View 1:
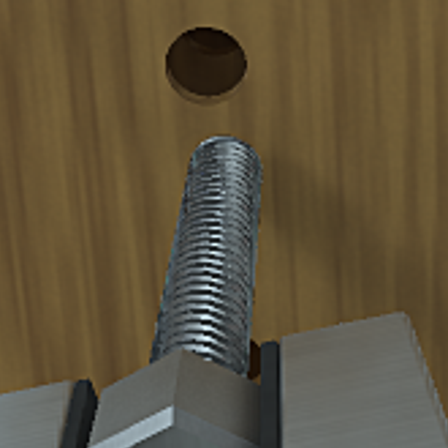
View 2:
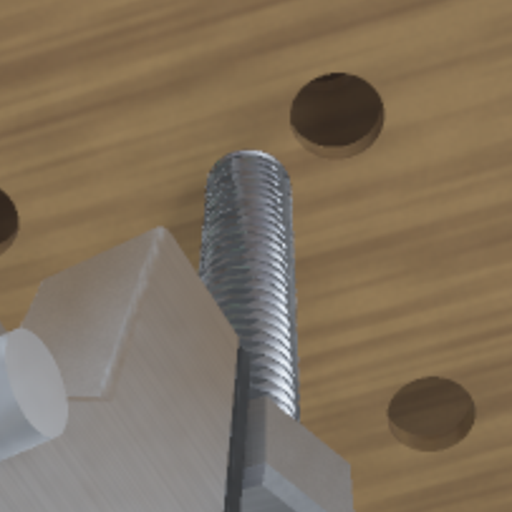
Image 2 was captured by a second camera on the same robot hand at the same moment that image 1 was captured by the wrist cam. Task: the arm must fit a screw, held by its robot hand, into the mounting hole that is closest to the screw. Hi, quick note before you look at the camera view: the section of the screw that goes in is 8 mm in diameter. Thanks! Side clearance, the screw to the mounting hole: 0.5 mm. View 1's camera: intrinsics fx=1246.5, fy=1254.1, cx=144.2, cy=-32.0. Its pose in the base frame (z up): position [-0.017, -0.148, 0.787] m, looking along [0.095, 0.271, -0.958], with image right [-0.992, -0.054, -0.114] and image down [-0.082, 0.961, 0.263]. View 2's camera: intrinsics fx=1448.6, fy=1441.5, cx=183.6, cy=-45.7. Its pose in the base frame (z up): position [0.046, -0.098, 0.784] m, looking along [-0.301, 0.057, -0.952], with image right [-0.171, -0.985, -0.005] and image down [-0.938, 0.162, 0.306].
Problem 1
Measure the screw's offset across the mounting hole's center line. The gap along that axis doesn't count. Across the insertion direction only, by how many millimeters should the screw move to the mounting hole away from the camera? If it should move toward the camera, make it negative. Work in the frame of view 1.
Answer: -8.8 mm
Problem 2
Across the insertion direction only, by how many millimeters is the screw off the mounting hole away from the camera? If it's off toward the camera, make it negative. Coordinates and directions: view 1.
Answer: +8.8 mm
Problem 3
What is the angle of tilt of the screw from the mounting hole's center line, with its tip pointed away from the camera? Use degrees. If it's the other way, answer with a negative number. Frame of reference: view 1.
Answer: -2.9
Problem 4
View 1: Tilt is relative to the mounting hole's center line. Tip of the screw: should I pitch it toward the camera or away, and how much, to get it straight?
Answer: Away, 2.9°
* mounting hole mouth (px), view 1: (205, 66)
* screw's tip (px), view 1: (225, 167)
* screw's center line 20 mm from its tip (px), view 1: (211, 269)
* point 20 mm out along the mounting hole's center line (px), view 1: (191, 139)
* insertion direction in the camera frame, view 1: [0.11, -0.26, 0.96]
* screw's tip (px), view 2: (248, 186)
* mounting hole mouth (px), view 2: (337, 116)
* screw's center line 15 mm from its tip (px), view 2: (246, 270)
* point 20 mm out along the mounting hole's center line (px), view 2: (360, 218)
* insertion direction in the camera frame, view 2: [0.00, -0.31, 0.95]
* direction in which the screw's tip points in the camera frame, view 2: [0.06, -0.31, 0.95]
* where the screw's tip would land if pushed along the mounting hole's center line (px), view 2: (246, 160)
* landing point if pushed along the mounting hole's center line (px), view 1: (228, 147)
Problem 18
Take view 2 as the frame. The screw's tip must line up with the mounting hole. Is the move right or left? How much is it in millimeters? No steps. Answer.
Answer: 9.1 mm right
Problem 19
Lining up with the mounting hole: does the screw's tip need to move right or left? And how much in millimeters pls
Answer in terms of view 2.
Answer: 9.1 mm right
